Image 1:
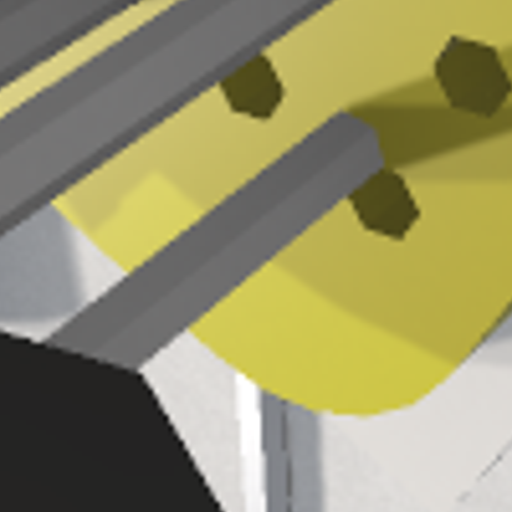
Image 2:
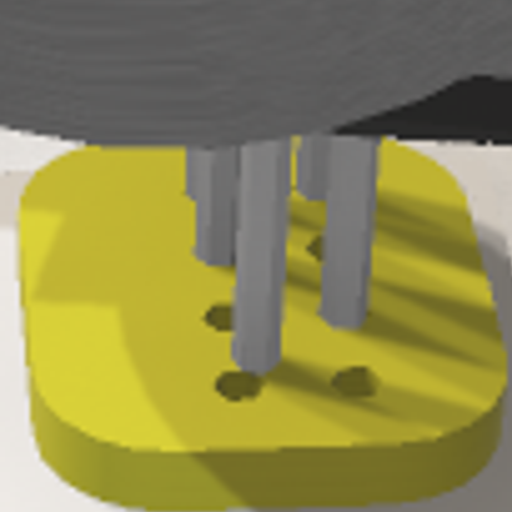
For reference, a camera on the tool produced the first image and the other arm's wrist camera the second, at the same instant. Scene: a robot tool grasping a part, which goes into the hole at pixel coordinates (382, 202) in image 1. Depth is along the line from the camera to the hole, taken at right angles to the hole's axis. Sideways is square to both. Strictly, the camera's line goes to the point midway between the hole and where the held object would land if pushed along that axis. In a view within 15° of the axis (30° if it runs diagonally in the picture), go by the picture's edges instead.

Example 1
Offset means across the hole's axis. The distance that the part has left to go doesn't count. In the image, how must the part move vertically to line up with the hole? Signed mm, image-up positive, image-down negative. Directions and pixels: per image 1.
-3.4 mm
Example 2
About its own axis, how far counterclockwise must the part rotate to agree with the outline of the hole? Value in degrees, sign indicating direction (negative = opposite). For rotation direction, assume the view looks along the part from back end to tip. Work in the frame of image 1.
13.0
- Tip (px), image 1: (352, 144)
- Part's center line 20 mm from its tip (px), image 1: (135, 319)
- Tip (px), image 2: (255, 361)
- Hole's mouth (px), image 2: (238, 385)
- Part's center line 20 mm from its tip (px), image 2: (265, 179)
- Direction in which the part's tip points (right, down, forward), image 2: [-0.02, 0.77, 0.64]
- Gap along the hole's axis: 0.1 mm
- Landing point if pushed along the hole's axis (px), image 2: (255, 363)
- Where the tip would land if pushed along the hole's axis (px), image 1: (354, 143)
